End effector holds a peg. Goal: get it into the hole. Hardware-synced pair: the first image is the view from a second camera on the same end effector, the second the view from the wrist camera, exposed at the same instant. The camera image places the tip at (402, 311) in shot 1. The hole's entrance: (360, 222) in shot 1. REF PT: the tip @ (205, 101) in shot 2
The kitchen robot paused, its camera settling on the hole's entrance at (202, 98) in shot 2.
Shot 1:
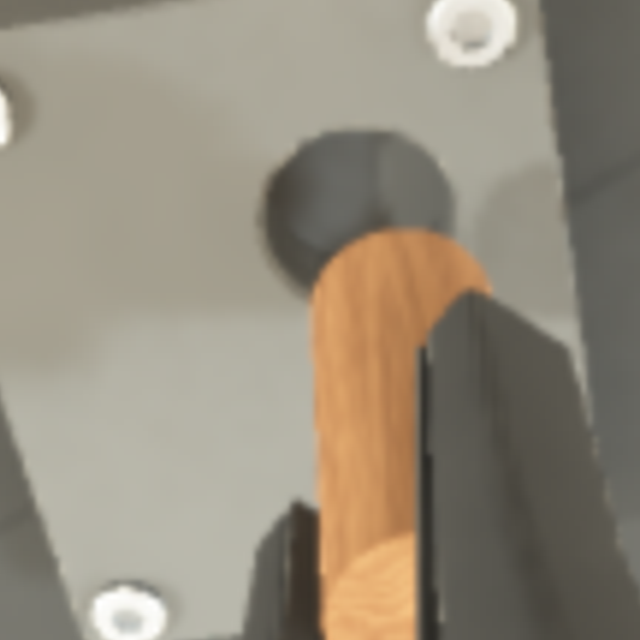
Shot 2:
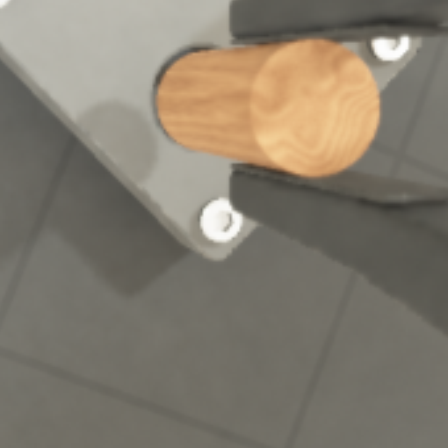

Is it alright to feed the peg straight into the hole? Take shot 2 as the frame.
No. Tilt the peg's rear end 2° away from the camera, pivoting on its tip. Shift the peg 3.6 mm away from the camera. Then push it straight in.

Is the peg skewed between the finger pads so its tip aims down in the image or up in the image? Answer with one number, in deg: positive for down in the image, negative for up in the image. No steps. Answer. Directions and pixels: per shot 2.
0
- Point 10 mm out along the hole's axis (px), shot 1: (362, 280)
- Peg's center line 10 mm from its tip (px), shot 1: (410, 380)
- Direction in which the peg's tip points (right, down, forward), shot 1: [-0.06, -0.60, 0.80]
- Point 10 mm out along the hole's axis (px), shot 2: (225, 99)
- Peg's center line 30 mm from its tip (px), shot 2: (286, 106)
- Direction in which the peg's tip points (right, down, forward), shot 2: [-0.15, 0.01, 0.99]
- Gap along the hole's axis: 11.7 mm
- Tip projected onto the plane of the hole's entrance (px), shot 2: (180, 99)
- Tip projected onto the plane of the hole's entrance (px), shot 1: (397, 243)
